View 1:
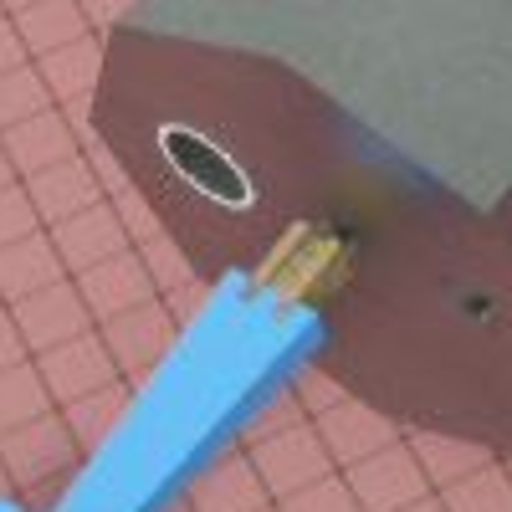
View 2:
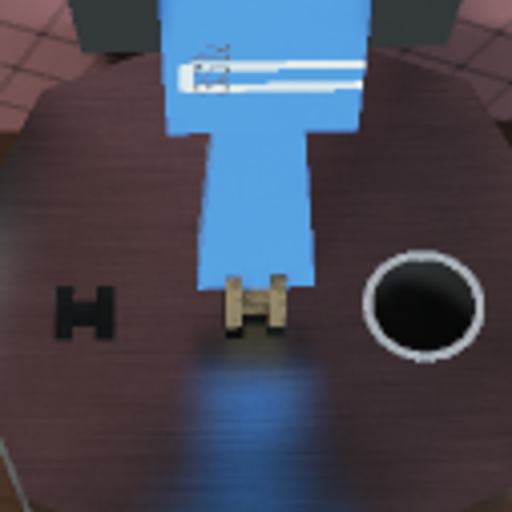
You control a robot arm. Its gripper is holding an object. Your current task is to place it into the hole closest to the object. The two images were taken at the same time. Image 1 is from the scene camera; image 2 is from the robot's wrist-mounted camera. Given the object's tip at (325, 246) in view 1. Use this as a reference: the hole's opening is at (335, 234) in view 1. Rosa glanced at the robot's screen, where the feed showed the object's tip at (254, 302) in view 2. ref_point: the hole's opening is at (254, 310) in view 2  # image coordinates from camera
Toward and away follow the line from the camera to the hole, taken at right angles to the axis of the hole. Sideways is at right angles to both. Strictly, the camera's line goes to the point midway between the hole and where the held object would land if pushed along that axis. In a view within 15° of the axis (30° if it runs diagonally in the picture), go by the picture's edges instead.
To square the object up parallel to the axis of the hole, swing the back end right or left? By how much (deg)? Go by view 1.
0 degrees
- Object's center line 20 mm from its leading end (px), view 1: (224, 366)
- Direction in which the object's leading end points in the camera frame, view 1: [0.53, -0.68, 0.51]
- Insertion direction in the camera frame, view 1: [0.53, -0.68, 0.51]
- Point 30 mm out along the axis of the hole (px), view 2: (257, 185)
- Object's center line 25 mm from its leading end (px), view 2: (257, 199)
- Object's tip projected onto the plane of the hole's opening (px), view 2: (254, 310)
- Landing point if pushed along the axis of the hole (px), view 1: (335, 234)
